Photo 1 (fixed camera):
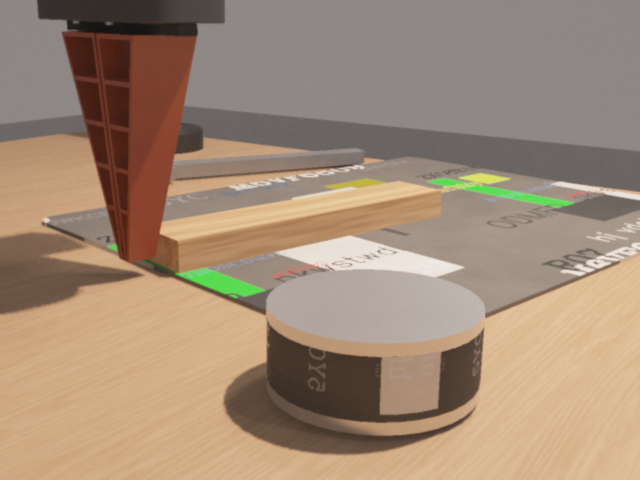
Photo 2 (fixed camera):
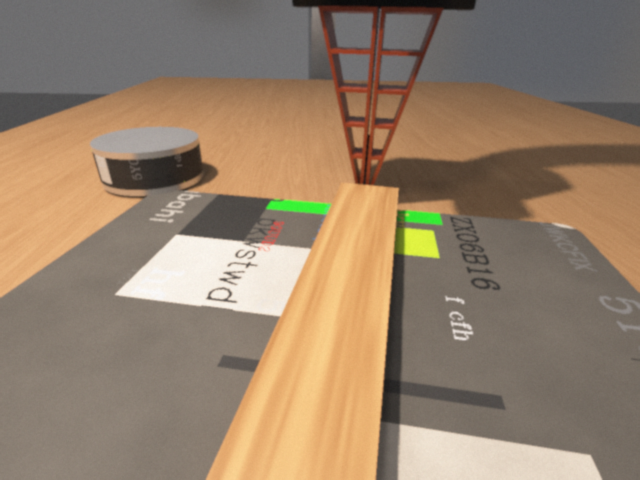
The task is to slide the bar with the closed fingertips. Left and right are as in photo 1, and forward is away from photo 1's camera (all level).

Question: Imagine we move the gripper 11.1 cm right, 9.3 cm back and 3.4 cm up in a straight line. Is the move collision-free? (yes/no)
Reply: yes
